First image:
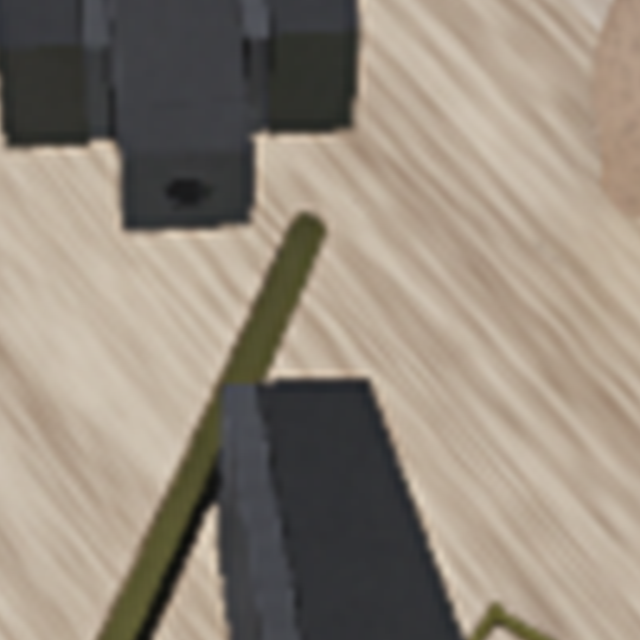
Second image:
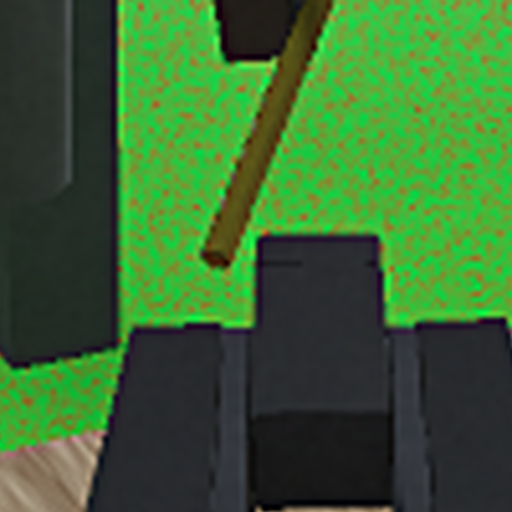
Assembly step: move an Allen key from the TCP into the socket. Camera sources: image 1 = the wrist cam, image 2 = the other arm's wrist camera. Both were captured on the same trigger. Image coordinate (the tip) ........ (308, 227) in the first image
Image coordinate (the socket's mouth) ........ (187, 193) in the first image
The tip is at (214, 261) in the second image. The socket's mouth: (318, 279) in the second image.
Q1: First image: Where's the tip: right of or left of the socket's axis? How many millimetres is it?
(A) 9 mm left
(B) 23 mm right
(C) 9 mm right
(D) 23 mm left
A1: C
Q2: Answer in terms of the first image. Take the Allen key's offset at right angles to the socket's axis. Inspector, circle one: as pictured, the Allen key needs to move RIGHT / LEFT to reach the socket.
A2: Left
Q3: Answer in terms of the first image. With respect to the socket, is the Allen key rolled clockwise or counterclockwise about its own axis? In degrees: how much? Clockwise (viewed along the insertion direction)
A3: Unclear from this view: somewhere between 35° clockwise and 4° counterclockwise. I'd look again from closer, or from another side.
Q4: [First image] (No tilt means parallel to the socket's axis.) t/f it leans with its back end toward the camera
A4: true
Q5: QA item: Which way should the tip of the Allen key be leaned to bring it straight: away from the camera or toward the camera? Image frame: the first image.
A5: The tip should be leaned 24° toward the camera.
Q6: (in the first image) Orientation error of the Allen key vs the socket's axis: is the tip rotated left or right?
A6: Right
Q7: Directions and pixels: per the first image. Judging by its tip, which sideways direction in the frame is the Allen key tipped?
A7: Right
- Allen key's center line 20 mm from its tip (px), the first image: (249, 363)
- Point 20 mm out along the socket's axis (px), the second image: (316, 159)
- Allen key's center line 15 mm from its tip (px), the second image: (266, 130)
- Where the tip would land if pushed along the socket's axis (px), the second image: (212, 285)
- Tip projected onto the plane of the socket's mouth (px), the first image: (304, 191)
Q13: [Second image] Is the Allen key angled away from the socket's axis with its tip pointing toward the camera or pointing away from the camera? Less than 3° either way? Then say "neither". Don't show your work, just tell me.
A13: Away
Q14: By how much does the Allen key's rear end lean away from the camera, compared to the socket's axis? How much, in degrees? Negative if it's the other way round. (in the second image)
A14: -24
